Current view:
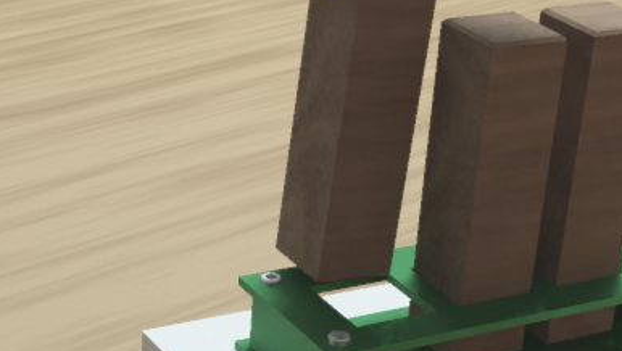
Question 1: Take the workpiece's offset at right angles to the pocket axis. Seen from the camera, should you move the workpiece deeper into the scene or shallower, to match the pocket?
Shallower

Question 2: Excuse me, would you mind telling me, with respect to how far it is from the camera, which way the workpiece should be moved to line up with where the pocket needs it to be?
Nearer the camera

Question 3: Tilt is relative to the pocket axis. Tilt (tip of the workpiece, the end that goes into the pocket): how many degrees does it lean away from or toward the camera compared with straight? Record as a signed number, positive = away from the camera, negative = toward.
-2°

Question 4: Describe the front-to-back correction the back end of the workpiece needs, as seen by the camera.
Leaning toward the camera

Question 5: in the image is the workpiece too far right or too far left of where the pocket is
too far left

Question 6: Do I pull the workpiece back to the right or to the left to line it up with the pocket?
right

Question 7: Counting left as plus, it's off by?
10 mm

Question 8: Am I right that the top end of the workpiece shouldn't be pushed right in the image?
Yes

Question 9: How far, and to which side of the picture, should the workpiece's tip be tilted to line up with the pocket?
3° to the right
